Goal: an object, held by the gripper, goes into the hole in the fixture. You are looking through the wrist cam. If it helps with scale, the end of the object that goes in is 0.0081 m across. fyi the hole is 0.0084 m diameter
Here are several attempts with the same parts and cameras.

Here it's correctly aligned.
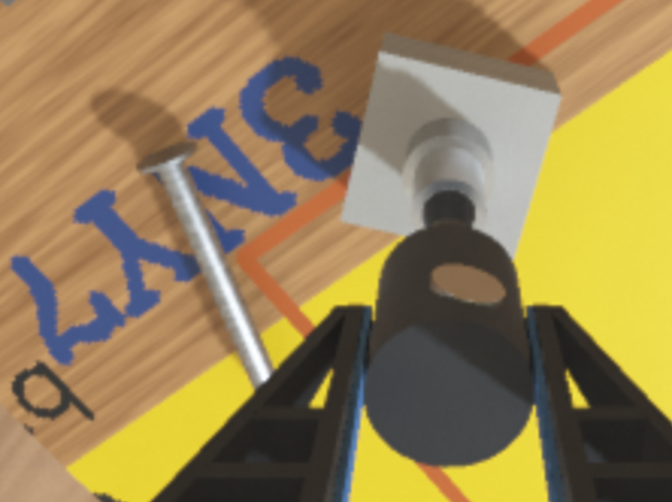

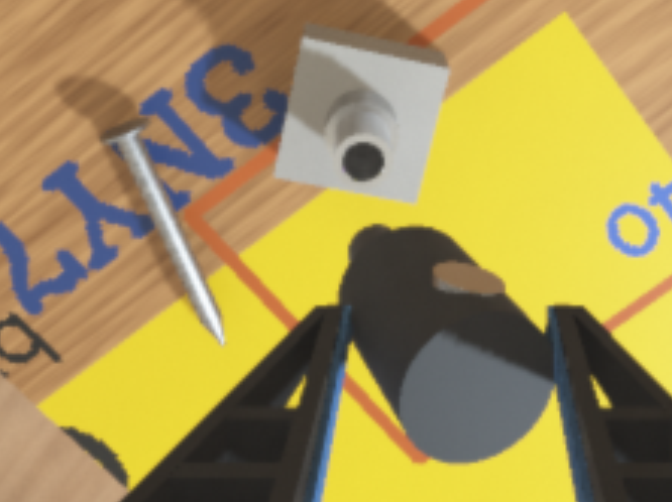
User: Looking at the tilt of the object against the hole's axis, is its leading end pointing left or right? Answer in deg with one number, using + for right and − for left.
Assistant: -16
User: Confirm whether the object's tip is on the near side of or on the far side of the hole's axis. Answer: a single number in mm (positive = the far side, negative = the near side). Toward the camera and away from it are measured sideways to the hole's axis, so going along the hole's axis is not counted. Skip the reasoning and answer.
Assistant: -6.7
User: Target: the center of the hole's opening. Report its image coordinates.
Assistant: (363, 162)

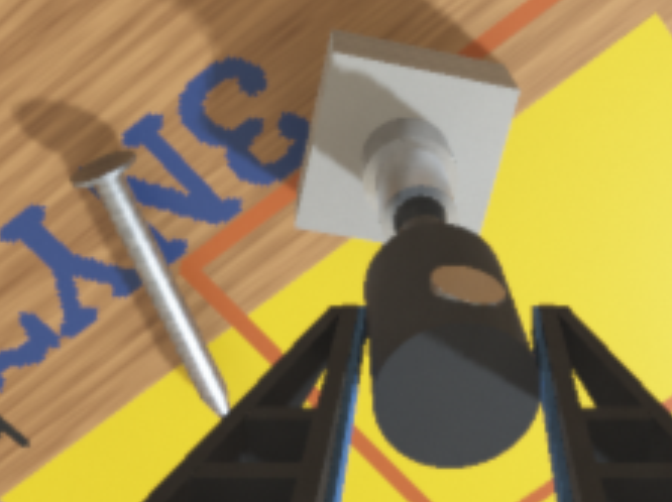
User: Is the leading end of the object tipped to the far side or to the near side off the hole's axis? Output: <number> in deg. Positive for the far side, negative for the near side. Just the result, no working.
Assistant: 0
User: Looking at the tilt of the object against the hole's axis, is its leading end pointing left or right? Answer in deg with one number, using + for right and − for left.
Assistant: 0
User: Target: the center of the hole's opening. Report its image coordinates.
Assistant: (419, 221)

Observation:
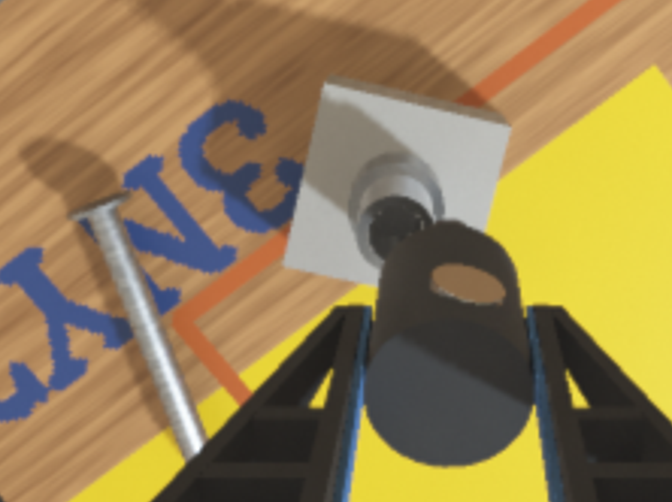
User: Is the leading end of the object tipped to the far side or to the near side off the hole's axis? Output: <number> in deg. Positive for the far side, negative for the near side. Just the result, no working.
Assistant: -9
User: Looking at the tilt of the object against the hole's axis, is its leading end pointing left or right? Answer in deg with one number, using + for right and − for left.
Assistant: +3
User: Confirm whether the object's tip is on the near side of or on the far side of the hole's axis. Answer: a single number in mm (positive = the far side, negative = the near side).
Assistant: +1.2
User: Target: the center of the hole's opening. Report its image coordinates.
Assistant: (395, 234)

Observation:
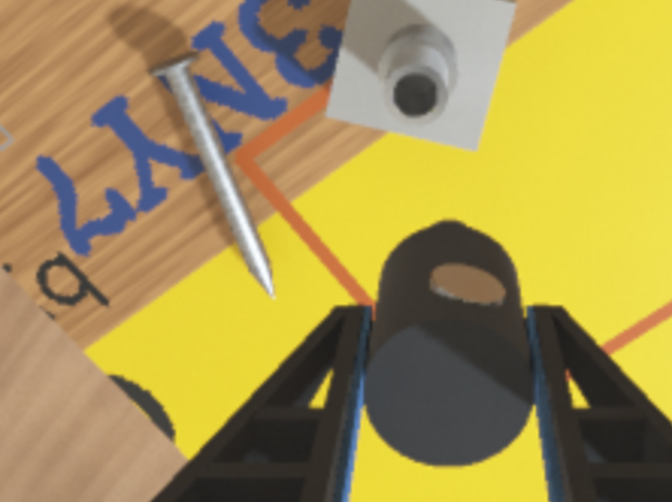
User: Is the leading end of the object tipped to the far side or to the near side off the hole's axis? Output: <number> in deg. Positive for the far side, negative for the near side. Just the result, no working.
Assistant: 0
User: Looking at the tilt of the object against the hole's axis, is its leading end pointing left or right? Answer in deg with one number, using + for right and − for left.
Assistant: 0
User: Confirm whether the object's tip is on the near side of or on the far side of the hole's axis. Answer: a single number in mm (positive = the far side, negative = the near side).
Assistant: +10.0
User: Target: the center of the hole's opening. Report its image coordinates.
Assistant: (415, 95)

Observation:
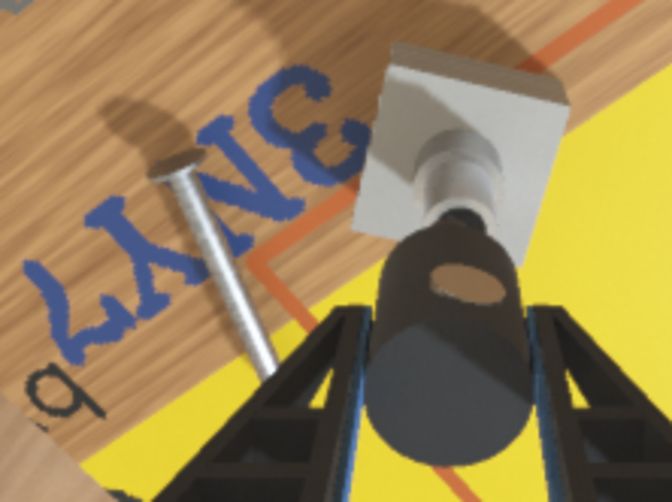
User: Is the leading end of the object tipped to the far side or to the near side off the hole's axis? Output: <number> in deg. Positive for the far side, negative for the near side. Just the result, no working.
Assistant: +2
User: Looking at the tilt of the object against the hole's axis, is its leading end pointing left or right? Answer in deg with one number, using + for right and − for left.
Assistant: 0
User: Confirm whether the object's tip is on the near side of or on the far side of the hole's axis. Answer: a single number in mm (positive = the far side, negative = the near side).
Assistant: -3.5
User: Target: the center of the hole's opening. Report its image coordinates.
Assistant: (460, 231)

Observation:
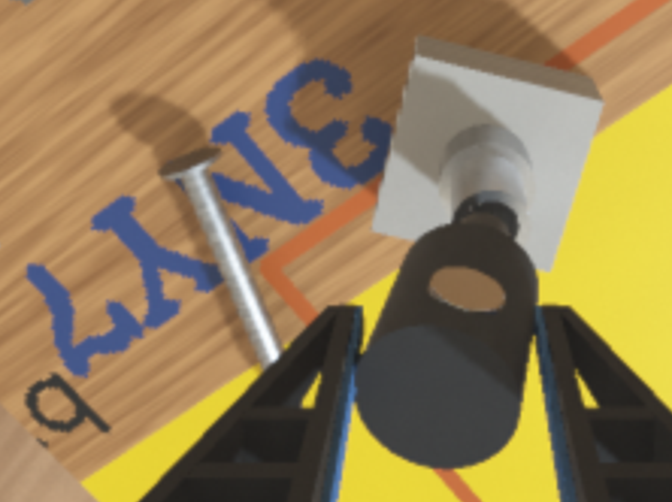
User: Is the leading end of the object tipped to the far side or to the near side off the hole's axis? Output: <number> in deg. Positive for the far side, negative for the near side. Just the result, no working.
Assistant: -2
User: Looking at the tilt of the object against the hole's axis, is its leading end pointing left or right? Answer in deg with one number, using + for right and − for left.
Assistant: +10
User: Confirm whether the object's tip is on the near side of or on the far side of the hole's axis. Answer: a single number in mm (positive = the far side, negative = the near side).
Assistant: -0.2
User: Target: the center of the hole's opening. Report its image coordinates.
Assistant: (491, 227)

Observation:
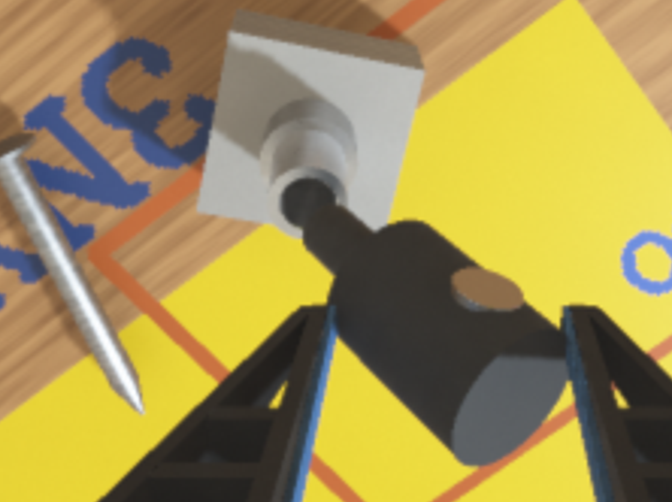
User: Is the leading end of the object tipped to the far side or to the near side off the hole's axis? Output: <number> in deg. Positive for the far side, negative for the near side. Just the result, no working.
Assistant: -10
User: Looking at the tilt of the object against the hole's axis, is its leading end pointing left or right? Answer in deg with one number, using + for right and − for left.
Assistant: -33
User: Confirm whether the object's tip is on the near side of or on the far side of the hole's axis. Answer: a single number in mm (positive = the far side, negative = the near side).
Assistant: -0.6
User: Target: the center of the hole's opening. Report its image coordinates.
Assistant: (307, 203)
